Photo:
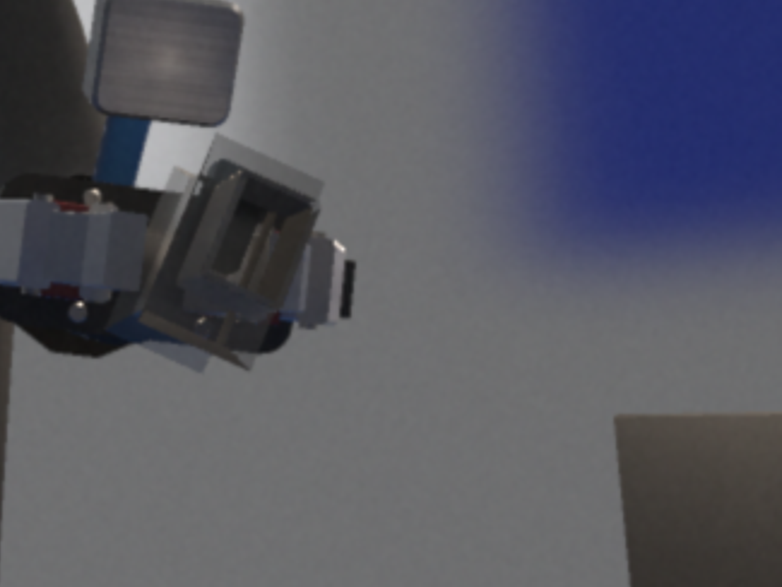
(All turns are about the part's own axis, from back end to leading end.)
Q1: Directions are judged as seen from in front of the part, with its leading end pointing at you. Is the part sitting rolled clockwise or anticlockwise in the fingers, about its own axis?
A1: clockwise

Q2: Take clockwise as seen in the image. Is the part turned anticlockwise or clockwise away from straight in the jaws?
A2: clockwise

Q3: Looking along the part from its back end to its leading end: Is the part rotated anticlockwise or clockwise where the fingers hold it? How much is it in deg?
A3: anticlockwise, 17°

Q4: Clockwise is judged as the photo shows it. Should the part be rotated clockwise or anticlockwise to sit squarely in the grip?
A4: anticlockwise
